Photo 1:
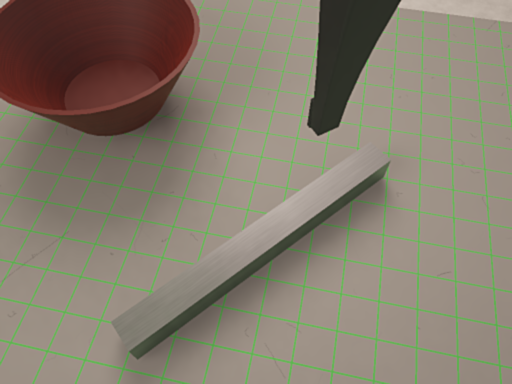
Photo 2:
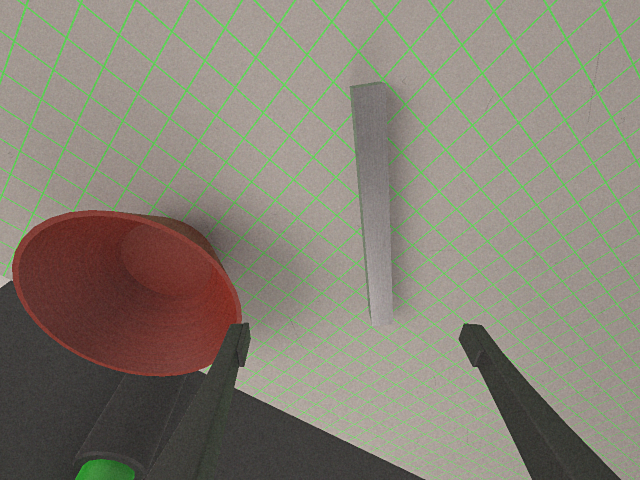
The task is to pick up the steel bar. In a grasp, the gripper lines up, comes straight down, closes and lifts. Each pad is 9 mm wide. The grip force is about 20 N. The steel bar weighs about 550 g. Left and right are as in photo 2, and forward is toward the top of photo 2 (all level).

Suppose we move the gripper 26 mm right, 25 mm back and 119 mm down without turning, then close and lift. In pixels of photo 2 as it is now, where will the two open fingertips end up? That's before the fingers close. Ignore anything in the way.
(314, 237) and (423, 238)

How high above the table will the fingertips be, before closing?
6 mm

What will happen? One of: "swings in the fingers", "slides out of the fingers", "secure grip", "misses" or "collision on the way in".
secure grip
